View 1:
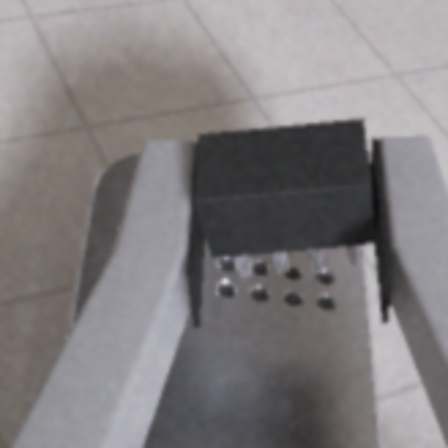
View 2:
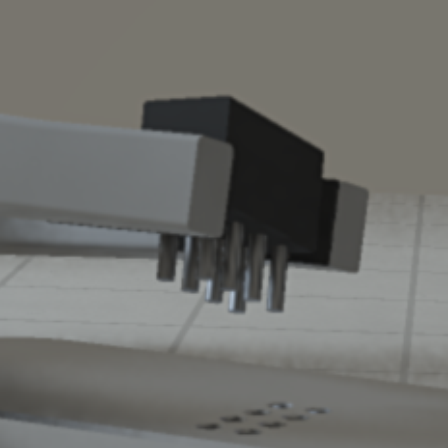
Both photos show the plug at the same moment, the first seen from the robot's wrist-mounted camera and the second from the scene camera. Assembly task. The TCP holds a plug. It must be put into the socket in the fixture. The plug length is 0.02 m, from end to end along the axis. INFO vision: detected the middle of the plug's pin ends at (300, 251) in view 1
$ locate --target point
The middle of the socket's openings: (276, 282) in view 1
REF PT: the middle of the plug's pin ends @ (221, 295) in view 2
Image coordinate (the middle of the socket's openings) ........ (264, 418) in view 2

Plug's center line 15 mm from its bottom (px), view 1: (285, 183)
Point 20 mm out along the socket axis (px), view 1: (307, 189)
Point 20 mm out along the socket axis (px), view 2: (266, 243)
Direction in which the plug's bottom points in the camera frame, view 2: [-0.07, 0.99, -0.14]
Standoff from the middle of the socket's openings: 13.5 mm
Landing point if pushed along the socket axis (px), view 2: (220, 412)
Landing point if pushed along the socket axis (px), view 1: (279, 312)
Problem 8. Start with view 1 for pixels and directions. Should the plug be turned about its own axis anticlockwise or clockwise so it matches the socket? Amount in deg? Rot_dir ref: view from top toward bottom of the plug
0 deg
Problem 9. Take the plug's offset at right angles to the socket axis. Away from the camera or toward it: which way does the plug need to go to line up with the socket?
away
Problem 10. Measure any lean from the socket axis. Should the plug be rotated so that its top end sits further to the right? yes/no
yes
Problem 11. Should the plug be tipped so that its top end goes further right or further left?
right
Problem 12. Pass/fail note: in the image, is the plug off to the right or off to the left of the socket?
Off to the right
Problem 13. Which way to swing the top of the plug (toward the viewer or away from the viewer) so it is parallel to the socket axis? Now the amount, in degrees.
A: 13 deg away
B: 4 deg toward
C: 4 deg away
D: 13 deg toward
A
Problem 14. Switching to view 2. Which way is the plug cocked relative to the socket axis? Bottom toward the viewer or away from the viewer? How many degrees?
21 deg toward
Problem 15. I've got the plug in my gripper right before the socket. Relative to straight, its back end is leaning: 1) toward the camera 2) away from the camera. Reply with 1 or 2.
2
